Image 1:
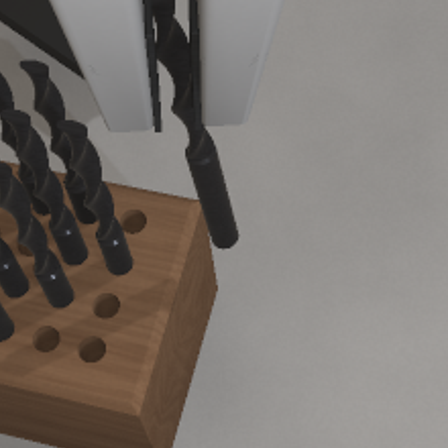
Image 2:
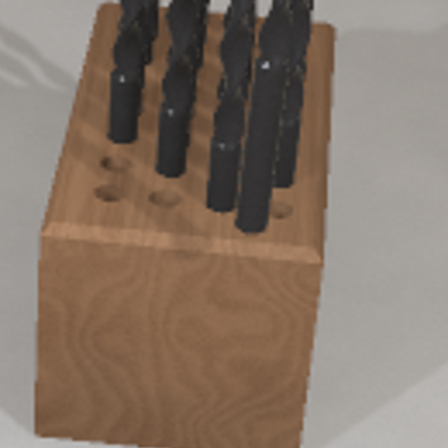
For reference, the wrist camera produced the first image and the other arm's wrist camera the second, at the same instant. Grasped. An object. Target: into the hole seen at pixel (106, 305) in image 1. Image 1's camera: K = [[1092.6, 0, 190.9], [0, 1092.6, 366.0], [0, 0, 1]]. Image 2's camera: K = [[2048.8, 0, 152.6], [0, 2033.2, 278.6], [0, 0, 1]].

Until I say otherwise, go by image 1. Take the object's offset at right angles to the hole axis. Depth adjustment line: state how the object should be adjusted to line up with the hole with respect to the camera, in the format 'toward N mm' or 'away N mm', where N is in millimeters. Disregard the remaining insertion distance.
toward 2.5 mm
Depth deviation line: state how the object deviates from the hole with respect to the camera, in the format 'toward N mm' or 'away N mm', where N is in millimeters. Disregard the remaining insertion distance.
away 2.5 mm
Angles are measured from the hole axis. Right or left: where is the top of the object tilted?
left
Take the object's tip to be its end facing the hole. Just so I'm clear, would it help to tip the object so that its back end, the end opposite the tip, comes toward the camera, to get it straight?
Yes
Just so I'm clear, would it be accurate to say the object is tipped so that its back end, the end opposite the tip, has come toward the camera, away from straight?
No
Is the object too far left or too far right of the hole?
right
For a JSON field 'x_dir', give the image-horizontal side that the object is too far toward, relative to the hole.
right
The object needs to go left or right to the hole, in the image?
Left
